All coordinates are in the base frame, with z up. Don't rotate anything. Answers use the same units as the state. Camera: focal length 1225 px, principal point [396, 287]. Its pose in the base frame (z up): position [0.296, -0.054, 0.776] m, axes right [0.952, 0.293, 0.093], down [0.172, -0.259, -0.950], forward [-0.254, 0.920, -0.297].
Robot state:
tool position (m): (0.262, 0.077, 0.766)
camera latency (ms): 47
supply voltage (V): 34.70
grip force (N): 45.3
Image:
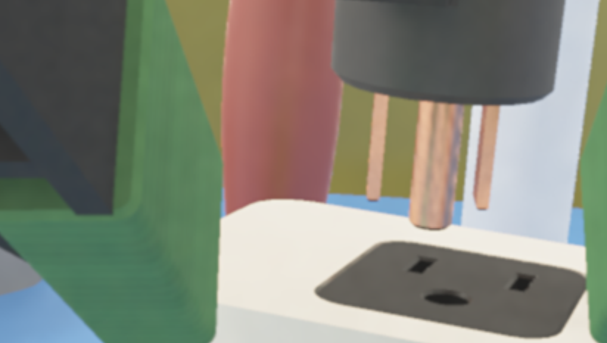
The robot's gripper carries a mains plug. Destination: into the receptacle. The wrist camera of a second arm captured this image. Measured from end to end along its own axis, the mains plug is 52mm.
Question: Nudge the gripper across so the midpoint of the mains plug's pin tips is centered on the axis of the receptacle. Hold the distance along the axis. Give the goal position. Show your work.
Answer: Now at (0.262, 0.077, 0.766)
Move by (0.004, 0.003, 0.000)
x: 0.262 + 0.004 = 0.266
y: 0.077 + 0.003 = 0.080
z: 0.766 + 0.000 = 0.766
Final answer: (0.266, 0.080, 0.766)
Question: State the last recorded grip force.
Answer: 45.3 N
